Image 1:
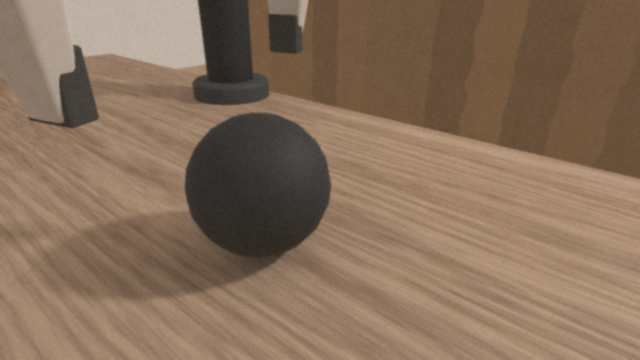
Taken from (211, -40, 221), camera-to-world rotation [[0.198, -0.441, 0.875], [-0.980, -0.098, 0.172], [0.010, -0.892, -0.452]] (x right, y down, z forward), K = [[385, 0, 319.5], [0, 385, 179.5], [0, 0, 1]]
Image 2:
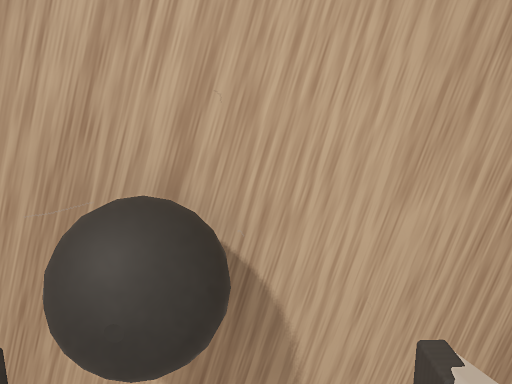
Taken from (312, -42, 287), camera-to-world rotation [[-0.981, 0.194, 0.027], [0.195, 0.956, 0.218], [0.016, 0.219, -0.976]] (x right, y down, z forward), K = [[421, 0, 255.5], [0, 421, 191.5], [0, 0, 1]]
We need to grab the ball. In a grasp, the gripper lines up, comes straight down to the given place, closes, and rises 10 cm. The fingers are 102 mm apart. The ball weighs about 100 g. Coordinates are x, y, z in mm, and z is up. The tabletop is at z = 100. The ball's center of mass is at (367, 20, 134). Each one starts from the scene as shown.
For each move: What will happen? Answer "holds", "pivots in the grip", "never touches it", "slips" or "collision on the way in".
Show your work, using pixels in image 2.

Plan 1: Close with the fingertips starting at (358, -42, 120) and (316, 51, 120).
Open fingertips: (133, 119) and (282, 311)
Their height above the table: 20 mm
Way in: clear.
The fingers overlap it by 33 mm from their tips.
They meet a corner or a slope.
That's too steep for friction to hold.
Answer: slips

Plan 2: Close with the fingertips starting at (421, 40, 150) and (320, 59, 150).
Open fingertips: (4, 379) and (281, 375)
Their height above the table: 50 mm
Way in: clear.
The fingers overlap it by 8 mm from their tips.
They meet a corner or a slope.
That's too steep for friction to hold.
Answer: slips

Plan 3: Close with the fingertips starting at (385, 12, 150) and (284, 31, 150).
Open fingertips: (76, 292) and (367, 288)
Their height above the table: 50 mm
Way in: a finger hits the ball at (60, 322).
Answer: collision on the way in
